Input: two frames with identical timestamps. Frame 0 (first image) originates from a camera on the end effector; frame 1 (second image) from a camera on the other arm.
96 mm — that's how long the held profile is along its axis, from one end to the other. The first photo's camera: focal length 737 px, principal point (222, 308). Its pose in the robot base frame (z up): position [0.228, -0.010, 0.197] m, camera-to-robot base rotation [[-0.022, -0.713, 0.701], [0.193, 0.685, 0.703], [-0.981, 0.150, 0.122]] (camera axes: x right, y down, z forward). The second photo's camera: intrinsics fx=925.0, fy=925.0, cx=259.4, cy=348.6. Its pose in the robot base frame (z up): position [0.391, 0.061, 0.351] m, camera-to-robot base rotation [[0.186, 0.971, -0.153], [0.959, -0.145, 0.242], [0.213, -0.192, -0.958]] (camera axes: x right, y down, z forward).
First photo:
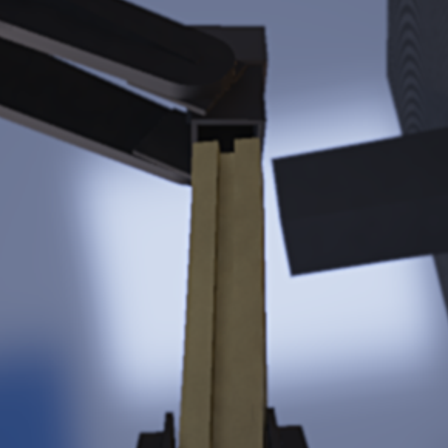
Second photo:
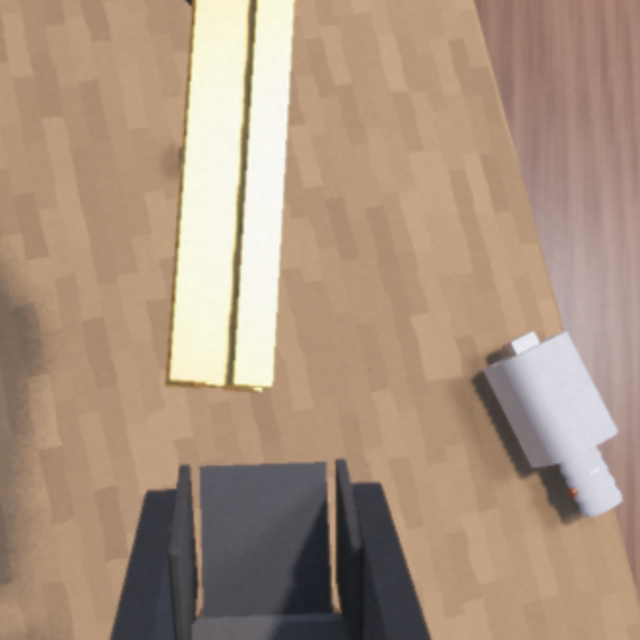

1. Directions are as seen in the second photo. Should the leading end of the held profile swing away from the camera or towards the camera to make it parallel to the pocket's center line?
towards
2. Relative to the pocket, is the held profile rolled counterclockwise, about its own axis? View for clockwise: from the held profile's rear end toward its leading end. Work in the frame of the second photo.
yes
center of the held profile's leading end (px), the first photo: (230, 163)
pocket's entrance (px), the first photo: (227, 148)
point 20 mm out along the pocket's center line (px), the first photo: (230, 206)
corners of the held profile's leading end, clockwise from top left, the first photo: (193, 143), (259, 138), (264, 181), (203, 186)
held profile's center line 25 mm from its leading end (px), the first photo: (228, 250)
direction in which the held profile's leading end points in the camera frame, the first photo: [0.02, -0.86, 0.51]
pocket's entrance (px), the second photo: (262, 466)
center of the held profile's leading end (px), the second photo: (215, 386)
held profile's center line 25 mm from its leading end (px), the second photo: (225, 229)
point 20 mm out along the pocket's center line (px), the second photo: (258, 337)
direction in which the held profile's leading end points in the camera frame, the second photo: [-0.06, 0.99, -0.12]
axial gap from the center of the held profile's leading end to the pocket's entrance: 13 mm
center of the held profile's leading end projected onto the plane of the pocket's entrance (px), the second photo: (218, 467)
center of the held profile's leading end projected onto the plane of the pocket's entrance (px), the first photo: (228, 127)
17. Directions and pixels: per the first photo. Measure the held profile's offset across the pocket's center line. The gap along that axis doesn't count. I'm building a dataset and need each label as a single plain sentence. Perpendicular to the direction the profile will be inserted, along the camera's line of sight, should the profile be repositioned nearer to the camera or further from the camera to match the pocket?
It should be repositioned further from the camera.
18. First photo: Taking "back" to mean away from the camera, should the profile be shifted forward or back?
back
